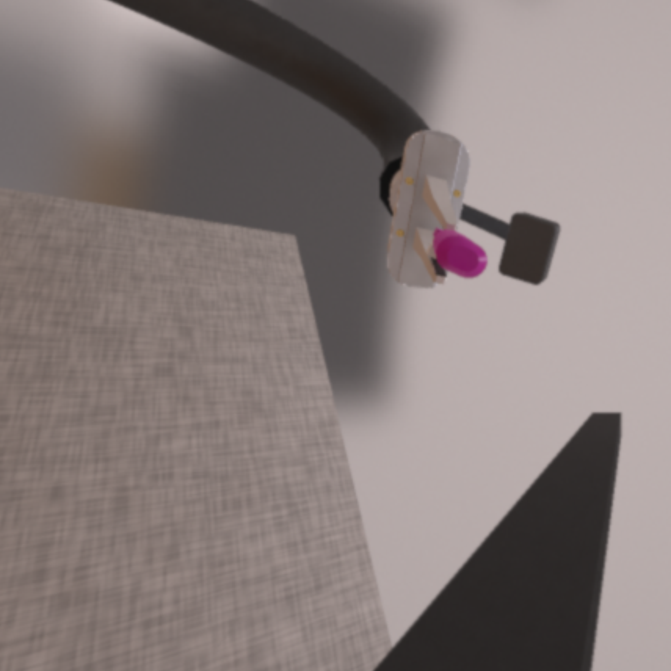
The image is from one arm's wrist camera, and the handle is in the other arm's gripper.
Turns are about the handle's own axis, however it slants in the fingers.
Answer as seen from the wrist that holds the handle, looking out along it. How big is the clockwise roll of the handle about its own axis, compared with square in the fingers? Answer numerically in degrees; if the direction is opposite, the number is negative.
-15
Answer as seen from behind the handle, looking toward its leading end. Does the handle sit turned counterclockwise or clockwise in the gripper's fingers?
counterclockwise
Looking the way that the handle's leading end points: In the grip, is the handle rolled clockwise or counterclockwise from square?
counterclockwise
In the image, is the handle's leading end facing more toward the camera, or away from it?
toward
